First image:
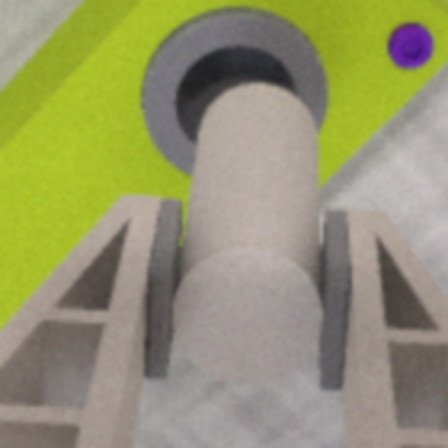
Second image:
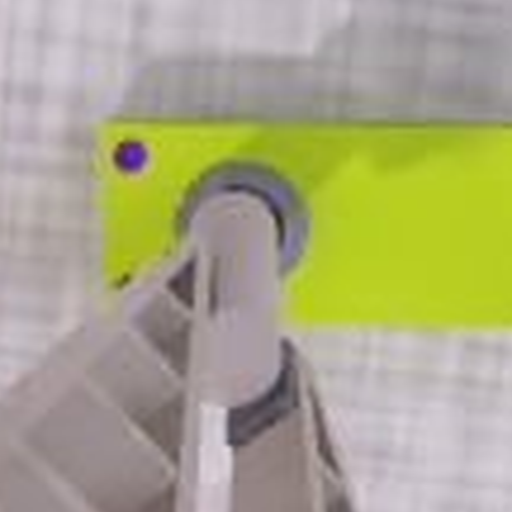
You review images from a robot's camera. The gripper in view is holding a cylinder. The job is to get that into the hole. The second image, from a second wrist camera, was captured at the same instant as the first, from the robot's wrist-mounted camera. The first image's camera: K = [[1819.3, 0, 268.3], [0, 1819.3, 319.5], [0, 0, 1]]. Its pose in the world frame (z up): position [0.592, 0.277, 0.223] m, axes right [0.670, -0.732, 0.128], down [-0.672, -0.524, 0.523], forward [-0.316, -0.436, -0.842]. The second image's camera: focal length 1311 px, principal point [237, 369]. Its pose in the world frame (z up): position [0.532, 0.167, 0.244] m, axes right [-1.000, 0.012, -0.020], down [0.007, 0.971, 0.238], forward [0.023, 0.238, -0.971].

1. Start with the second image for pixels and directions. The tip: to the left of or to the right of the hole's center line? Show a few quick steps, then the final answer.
Tip at [233, 232], hole at [240, 229]
Gap along the axis ≈ 10.7 mm
Pushed straight in, it lands at [235, 223]
Its miss has a component of 5.4 px to the left
Scale that way ≈ 5.84 px/mm
Offset = 5.4 / 5.84 = 0.9 mm
Final answer: left
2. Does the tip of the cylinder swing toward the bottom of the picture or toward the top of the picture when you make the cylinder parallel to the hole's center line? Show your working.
Tip at [233, 232]
50 mm back along its center line: [227, 357]
If it were straight, that would be at [224, 286]
The difference has a component of 72.6 px toward the bottom of the picture
At about 7.69 px/mm, that's 72.6 / 7.69 = 9.4 mm
Its back end leans asin(9.4 / 50) = 11° that way, so its tip points toward the top of the picture
Final answer: down
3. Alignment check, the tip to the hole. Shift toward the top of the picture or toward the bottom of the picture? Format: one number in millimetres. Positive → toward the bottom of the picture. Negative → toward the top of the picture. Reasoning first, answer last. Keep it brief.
Tip at [233, 232], hole at [240, 229]
Gap along the axis ≈ 10.7 mm
Pushed straight in, it lands at [235, 223]
Its miss has a component of 5.9 px toward the top of the picture
Scale that way ≈ 5.82 px/mm
Offset = 5.9 / 5.82 = 1.0 mm
Final answer: 1.0
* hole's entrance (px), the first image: [236, 102]
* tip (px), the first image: [258, 140]
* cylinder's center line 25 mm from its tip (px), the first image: [253, 218]
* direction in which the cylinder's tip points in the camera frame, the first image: [0.01, -0.42, 0.91]
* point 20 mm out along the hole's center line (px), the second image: [238, 246]
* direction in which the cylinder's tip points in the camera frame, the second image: [0.01, -0.42, 0.91]
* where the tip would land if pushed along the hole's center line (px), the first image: [247, 102]
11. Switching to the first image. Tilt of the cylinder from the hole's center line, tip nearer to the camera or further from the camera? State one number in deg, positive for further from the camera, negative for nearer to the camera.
9
